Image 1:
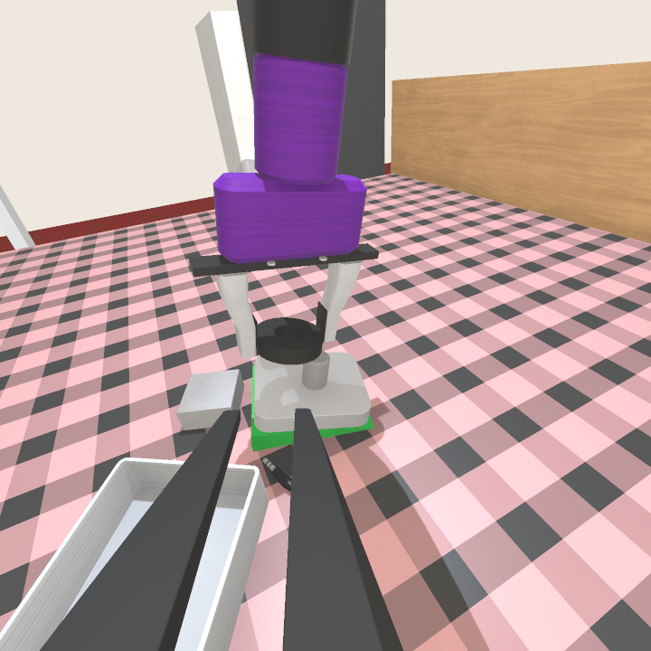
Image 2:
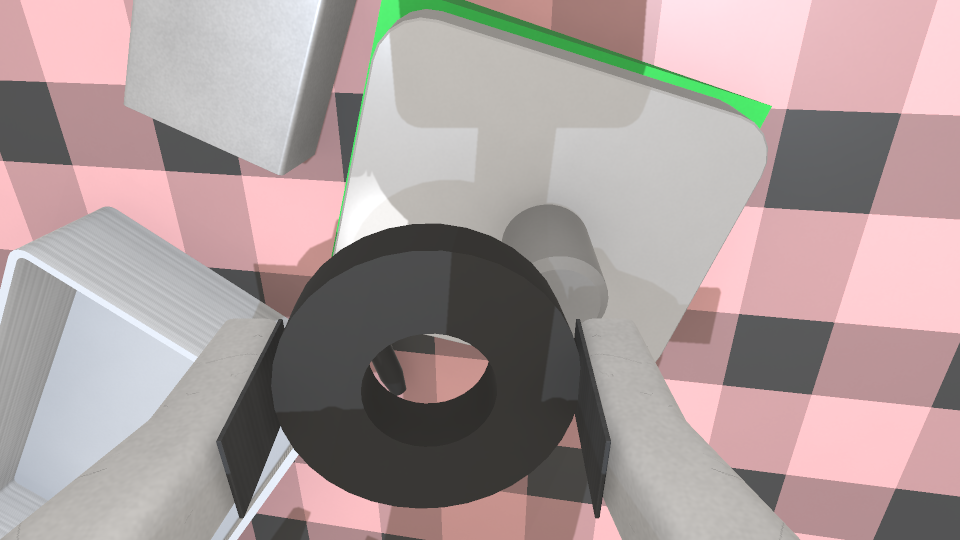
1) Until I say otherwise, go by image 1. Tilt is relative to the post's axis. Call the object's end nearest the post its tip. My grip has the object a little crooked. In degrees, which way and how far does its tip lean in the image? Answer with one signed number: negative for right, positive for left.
2°
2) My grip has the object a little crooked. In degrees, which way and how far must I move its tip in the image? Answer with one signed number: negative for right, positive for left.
-2°
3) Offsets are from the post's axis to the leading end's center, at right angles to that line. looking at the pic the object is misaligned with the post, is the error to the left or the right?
to the left
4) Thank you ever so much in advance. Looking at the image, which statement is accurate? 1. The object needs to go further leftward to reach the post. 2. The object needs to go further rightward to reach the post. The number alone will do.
2
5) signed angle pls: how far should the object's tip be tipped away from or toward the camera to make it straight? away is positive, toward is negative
+7°
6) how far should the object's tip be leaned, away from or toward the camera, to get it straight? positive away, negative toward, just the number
+7°
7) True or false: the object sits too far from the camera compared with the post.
False
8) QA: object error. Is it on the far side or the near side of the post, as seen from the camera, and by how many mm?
Near side, 10.8 mm
